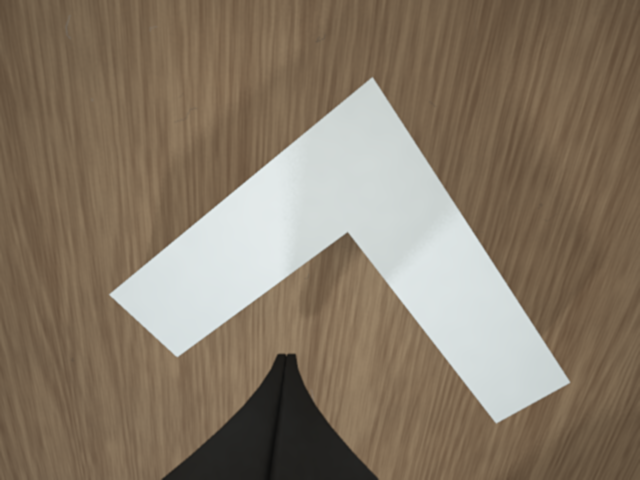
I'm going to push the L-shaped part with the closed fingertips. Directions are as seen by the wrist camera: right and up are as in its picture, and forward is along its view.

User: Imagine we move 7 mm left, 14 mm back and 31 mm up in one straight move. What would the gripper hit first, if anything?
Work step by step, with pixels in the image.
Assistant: Path of the gripper's tip: [287, 361] to [253, 265]
Height above the table: 8 mm to 12 mm
After 22 mm, a finger hits the L-shaped part at [248, 302].
Answer: The L-shaped part
